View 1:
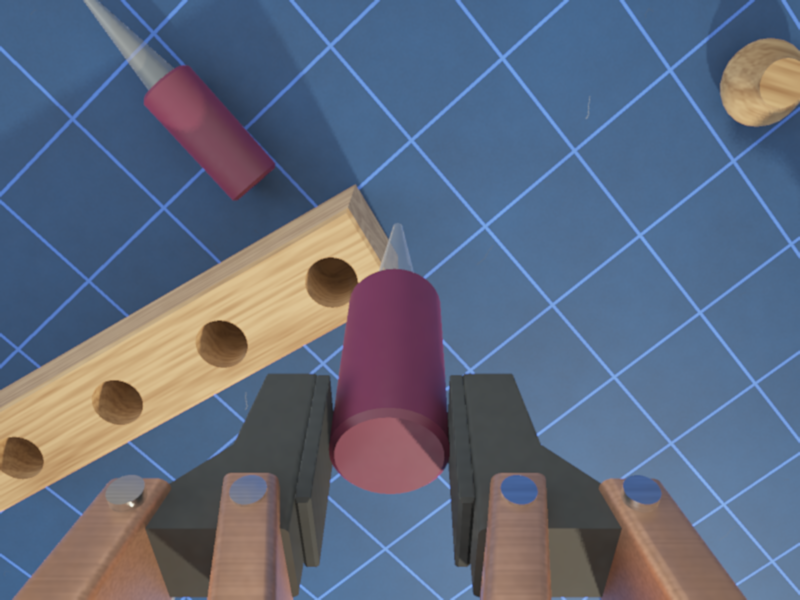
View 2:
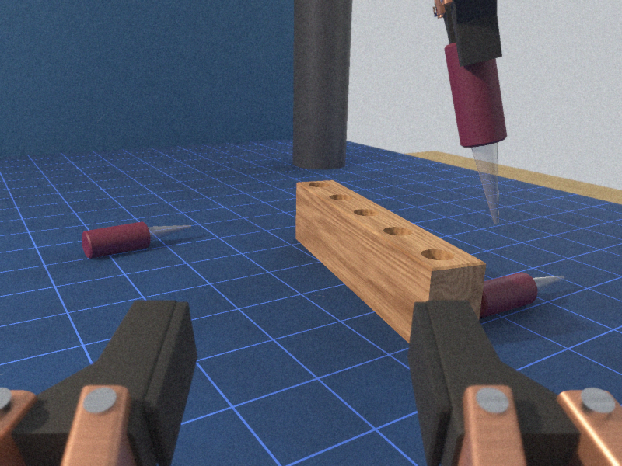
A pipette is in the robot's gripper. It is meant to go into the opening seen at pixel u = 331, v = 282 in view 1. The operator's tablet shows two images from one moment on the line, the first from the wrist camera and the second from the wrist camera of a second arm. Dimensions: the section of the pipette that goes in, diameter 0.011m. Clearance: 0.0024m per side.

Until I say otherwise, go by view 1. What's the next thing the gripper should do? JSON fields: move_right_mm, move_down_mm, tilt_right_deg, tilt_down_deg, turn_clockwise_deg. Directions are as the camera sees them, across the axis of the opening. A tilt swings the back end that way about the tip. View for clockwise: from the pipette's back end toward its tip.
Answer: {"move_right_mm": -19.5, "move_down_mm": 21.8, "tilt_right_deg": 2, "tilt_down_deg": -15, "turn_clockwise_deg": 0}
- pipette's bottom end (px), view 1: (397, 226)
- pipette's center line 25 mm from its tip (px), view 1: (395, 279)
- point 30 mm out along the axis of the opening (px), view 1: (321, 317)
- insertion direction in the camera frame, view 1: [-0.03, -0.32, 0.95]
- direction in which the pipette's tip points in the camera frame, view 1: [0.00, -0.56, 0.83]
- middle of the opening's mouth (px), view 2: (437, 254)
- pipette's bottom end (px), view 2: (496, 222)
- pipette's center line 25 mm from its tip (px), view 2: (487, 166)
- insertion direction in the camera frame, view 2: [-0.03, 0.95, 0.31]
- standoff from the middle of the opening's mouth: 23.3 mm
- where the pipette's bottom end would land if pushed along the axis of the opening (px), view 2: (489, 272)
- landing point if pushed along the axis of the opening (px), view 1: (396, 209)
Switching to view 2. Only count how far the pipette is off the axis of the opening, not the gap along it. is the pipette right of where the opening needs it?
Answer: yes
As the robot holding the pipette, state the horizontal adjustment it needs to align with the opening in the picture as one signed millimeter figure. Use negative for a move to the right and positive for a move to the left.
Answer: +24.3 mm
